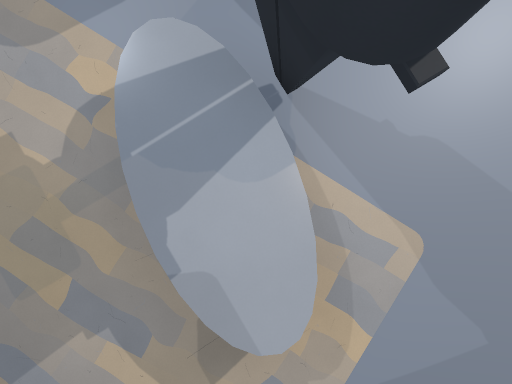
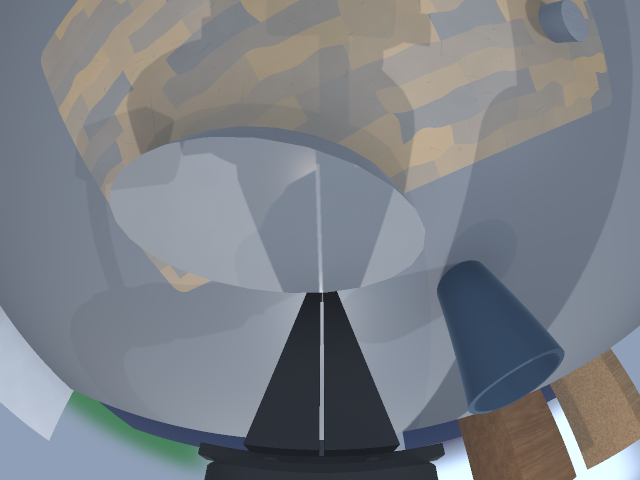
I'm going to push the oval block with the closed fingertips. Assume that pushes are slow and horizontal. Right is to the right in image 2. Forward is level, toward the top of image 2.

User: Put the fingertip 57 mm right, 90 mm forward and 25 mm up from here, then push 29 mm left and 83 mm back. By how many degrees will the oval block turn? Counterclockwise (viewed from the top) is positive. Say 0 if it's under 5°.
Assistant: -31
